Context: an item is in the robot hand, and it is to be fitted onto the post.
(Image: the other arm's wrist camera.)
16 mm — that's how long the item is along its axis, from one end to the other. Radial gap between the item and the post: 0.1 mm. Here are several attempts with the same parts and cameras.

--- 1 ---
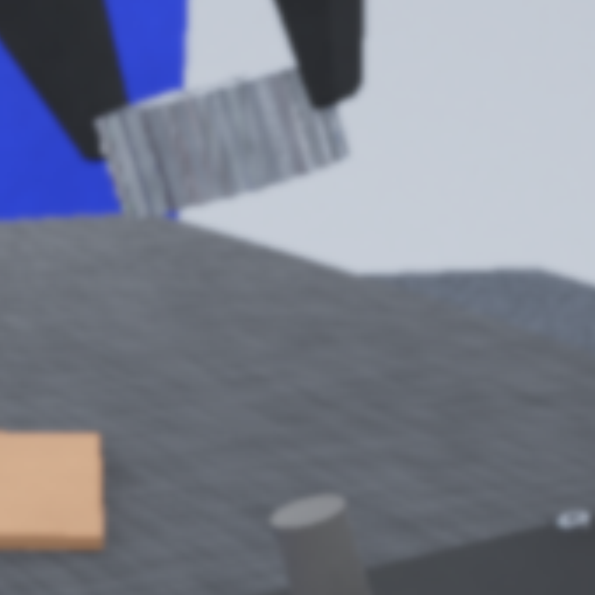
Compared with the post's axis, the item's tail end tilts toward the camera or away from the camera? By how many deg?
0°
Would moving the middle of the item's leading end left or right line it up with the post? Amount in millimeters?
left, 3.6 mm
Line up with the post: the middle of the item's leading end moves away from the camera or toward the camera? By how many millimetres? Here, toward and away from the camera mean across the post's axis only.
away, 2.0 mm
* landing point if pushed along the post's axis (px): (329, 509)

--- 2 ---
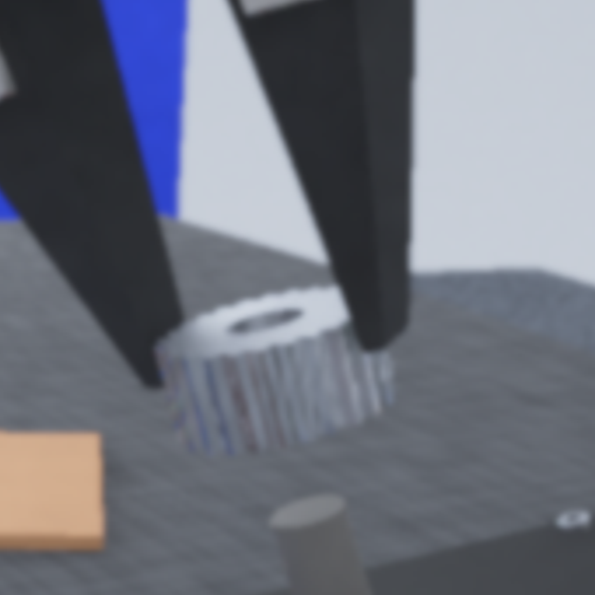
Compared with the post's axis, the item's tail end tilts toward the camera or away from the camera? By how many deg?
toward, 1°
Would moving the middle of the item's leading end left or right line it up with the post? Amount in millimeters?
left, 1.1 mm
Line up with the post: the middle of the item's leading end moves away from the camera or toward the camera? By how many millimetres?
toward, 1.9 mm
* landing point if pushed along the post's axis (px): (313, 505)

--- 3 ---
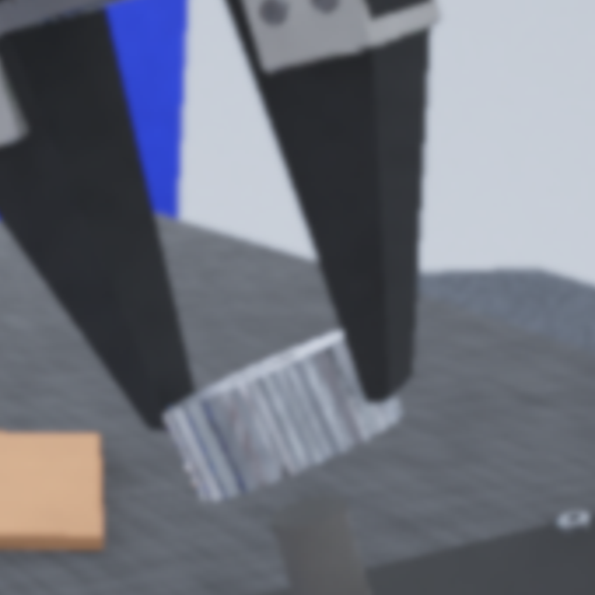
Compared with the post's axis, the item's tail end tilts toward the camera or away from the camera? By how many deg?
away, 10°
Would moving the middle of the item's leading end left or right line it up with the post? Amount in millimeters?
left, 1.6 mm
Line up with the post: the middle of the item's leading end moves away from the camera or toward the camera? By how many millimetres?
toward, 1.0 mm
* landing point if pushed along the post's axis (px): (316, 506)

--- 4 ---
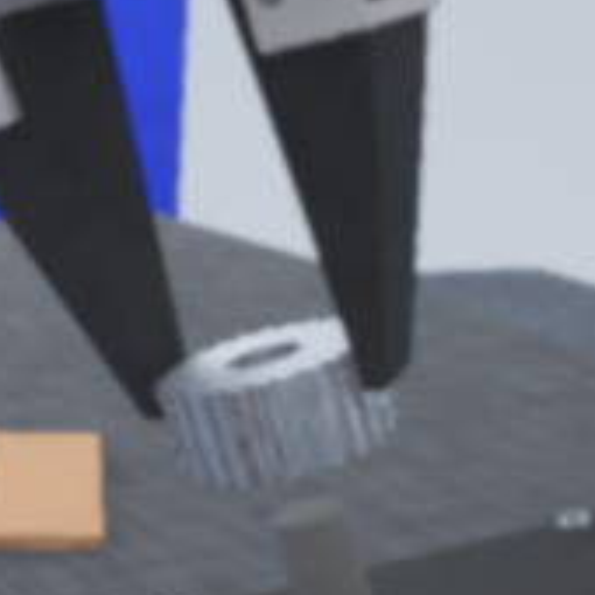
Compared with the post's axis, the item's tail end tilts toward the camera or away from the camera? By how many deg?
0°
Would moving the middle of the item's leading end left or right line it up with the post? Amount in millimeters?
0.0 mm
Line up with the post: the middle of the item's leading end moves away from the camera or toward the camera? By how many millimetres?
0.0 mm
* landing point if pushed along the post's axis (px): (307, 511)

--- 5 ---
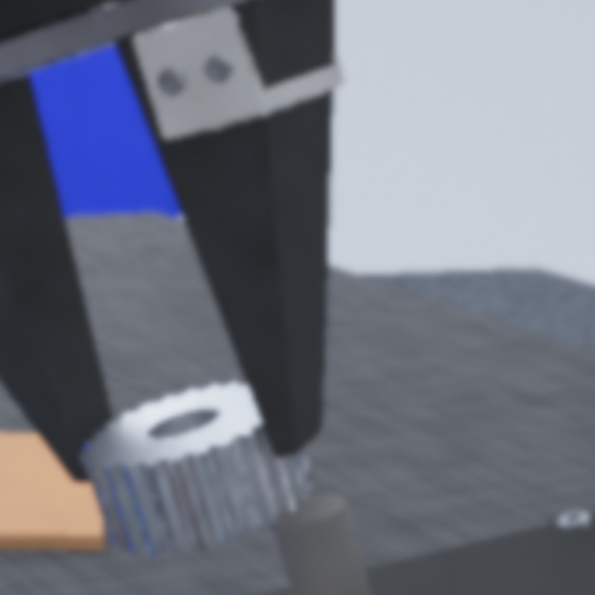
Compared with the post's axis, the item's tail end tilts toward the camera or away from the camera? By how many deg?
toward, 2°
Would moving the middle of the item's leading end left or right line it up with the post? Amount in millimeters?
right, 16.3 mm
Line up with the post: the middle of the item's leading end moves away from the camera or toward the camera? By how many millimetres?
toward, 9.7 mm
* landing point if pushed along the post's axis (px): (213, 519)

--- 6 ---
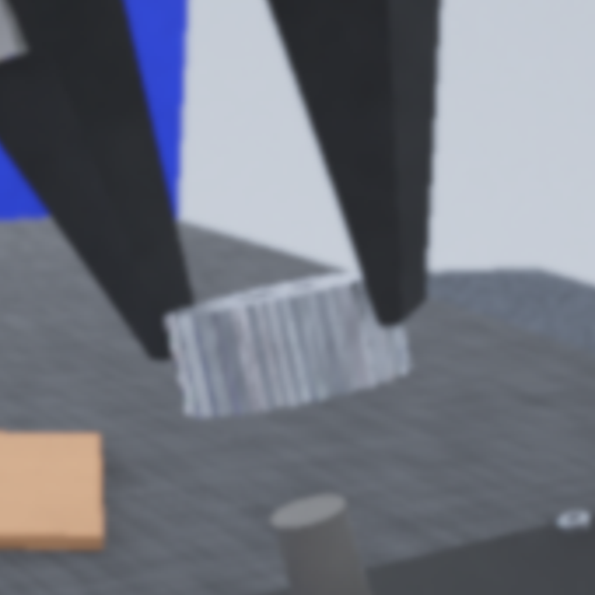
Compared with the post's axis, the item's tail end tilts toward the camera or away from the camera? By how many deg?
away, 7°
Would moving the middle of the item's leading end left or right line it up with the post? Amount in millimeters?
left, 4.0 mm
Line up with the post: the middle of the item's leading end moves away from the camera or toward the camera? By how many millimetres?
away, 4.8 mm
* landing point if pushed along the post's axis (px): (333, 513)
